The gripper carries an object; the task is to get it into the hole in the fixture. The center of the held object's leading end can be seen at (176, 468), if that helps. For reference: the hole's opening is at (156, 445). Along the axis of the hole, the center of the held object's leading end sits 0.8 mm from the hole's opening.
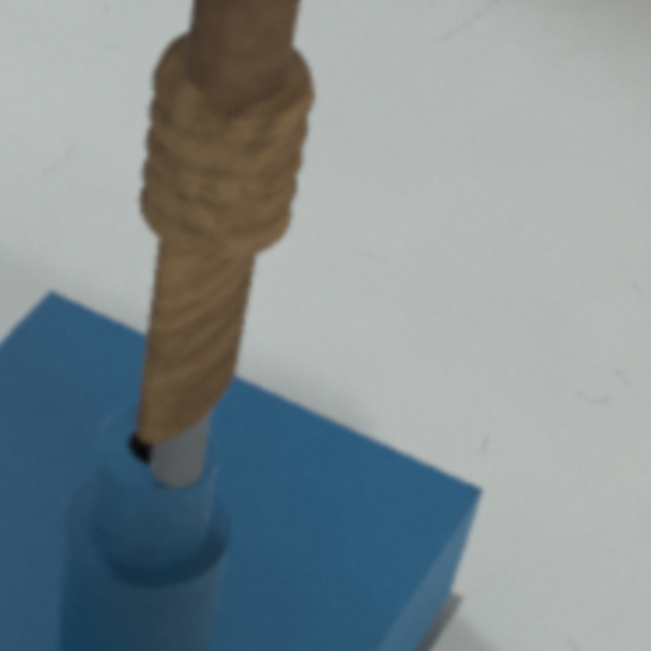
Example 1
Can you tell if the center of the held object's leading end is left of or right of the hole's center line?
right
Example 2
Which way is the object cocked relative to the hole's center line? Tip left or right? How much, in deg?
1 deg left
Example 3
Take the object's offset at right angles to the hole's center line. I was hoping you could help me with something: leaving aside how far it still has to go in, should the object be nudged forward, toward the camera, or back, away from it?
back
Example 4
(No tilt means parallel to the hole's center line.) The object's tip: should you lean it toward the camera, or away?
toward
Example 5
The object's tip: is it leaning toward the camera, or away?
away
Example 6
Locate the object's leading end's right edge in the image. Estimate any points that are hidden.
(201, 471)
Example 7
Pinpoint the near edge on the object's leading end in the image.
(174, 487)
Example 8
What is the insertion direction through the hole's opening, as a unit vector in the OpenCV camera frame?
[-0.07, 0.63, 0.78]
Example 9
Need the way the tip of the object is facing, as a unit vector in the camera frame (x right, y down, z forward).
[-0.08, 0.60, 0.80]
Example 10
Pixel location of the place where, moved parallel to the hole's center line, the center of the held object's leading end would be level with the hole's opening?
(175, 474)
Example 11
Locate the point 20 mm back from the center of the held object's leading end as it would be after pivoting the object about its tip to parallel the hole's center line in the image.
(199, 279)
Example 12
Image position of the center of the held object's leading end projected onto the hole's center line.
(157, 438)
